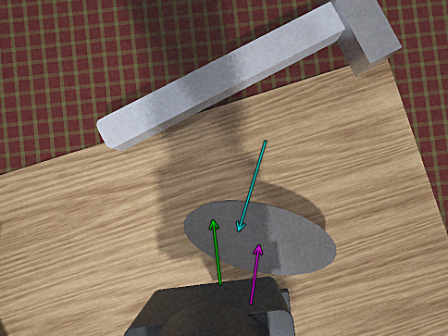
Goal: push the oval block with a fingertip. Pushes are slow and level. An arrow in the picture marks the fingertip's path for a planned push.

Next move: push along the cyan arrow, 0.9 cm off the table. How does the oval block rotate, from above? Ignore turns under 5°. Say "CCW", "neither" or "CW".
CCW
